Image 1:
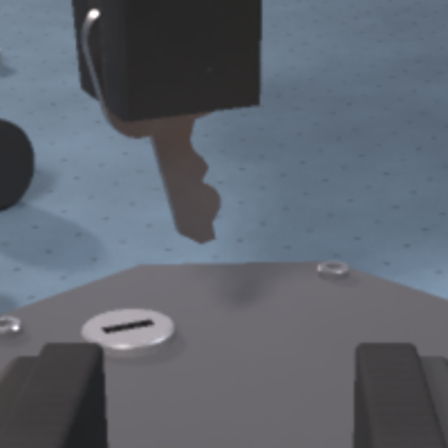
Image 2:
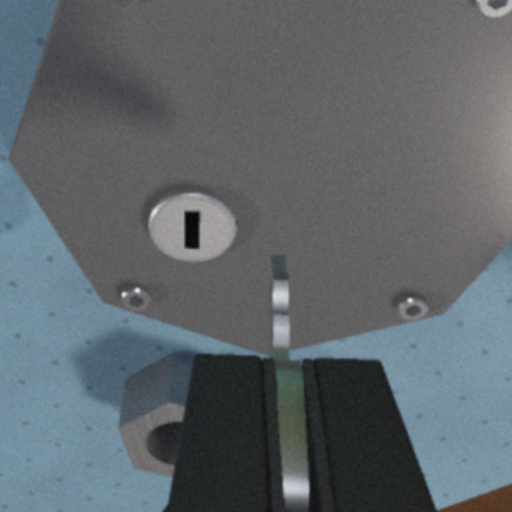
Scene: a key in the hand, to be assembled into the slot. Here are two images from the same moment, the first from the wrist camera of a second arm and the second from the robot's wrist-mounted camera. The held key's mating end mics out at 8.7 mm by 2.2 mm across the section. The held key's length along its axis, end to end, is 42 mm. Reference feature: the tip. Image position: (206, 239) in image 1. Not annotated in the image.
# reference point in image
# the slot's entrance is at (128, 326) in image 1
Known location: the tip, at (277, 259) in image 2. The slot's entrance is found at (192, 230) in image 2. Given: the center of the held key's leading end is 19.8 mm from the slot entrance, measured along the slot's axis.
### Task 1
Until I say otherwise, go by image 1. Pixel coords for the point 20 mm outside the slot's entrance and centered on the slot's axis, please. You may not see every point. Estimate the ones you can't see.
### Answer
(121, 221)

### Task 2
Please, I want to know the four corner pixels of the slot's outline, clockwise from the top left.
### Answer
(100, 328), (150, 319), (155, 325), (105, 334)

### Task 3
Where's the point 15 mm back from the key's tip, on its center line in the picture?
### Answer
(183, 157)

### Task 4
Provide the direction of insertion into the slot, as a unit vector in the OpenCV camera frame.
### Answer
[0.01, 0.89, 0.46]

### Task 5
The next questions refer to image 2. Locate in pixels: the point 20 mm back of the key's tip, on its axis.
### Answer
(280, 376)

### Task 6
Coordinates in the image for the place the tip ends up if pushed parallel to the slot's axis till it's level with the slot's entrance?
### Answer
(270, 188)

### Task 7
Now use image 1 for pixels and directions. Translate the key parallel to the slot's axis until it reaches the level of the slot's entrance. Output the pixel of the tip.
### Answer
(210, 346)

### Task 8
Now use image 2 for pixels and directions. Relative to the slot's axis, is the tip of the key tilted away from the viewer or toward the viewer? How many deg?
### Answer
12° toward

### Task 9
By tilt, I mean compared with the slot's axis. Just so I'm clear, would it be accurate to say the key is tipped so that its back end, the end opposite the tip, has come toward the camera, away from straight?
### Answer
No

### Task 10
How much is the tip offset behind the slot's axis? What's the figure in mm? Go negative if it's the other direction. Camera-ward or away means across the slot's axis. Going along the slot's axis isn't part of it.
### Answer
-10

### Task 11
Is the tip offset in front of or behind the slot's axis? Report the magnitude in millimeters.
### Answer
10 mm in front

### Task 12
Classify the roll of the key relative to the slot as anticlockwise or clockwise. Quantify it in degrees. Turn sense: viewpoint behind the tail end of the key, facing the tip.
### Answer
0°

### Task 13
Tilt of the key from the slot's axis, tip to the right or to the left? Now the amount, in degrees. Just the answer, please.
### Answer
2° right

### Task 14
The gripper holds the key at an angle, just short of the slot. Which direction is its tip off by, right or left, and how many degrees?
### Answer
Right, 2 degrees
